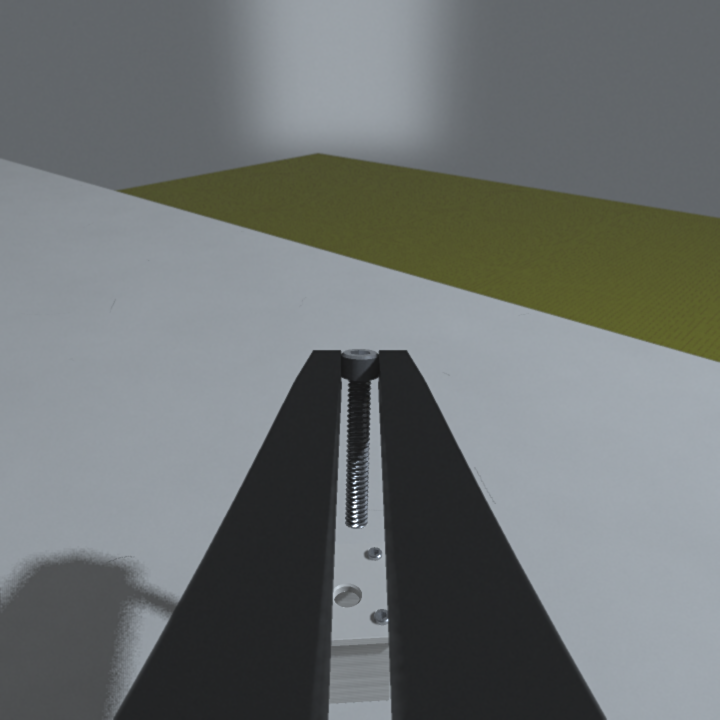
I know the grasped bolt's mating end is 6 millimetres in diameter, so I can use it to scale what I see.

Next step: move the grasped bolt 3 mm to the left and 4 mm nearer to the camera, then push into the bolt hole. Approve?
No. Swing the grasped bolt's upper end 14° nearer to the camera, pivoting on its tip. Then make that move, and guide it straight in.
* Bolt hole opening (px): (346, 595)
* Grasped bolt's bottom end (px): (356, 524)
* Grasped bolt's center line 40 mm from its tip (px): (359, 374)
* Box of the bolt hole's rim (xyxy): [333, 584, 360, 605]
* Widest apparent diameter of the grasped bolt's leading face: 22 px
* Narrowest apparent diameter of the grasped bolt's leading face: 11 px
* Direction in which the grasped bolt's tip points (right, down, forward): [-0.02, 0.97, 0.23]
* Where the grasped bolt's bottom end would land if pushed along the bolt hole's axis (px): (356, 584)
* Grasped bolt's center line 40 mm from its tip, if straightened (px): (355, 390)
